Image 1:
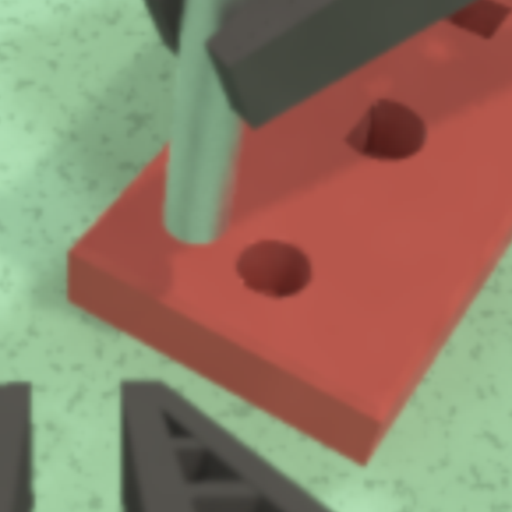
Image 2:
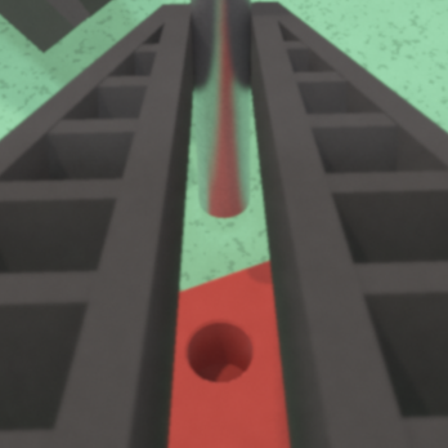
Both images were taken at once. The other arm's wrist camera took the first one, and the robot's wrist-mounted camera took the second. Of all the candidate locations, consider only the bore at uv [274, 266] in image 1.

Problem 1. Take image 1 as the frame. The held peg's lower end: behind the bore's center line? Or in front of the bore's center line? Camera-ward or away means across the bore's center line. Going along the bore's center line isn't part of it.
In front
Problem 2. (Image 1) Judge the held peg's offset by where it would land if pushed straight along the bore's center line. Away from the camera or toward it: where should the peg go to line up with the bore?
Away from it
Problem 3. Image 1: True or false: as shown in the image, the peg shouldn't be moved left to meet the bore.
True
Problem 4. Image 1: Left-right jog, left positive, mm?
-11.6 mm
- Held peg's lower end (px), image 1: (196, 218)
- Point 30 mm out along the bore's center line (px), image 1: (305, 117)
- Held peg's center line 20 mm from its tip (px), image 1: (210, 106)
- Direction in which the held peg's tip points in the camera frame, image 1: [-0.03, 0.59, 0.81]
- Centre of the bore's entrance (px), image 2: (220, 350)
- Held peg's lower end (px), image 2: (224, 198)
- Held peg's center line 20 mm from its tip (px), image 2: (222, 108)
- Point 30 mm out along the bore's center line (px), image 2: (216, 226)
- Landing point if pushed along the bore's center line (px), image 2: (225, 272)
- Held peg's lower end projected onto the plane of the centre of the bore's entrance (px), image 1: (185, 307)
